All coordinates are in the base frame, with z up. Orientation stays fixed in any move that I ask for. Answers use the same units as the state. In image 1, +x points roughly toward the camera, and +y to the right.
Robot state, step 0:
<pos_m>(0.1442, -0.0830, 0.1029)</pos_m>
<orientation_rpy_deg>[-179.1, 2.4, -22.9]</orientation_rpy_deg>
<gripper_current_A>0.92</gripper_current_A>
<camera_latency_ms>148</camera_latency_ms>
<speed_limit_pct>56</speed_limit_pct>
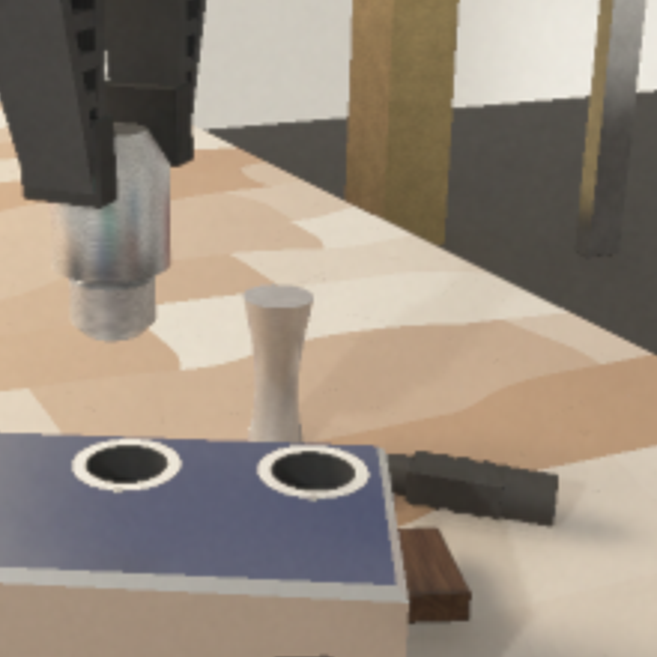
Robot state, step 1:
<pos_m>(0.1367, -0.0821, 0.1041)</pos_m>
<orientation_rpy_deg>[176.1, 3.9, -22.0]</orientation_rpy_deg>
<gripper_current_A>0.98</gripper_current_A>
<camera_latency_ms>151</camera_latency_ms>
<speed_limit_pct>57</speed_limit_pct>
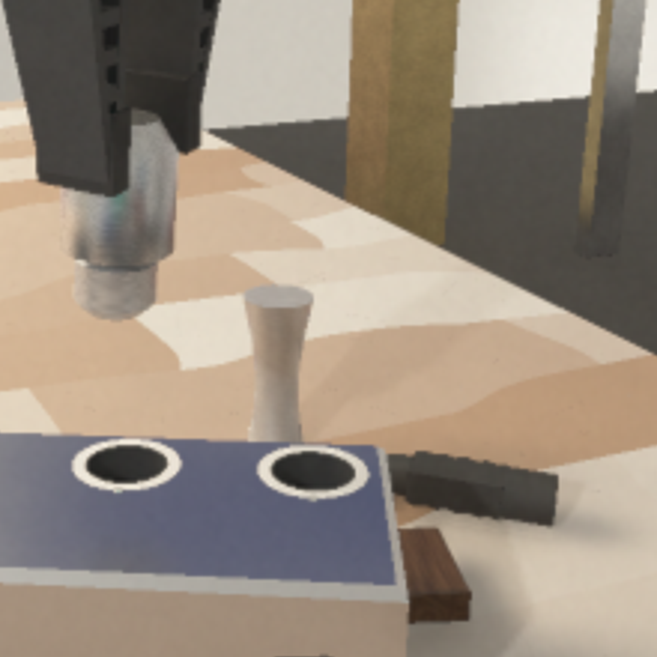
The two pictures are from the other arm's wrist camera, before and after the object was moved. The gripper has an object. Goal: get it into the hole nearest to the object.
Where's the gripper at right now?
(0.1367, -0.0821, 0.1041)

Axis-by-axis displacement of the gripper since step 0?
(-0.0075, 0.0009, 0.0012)
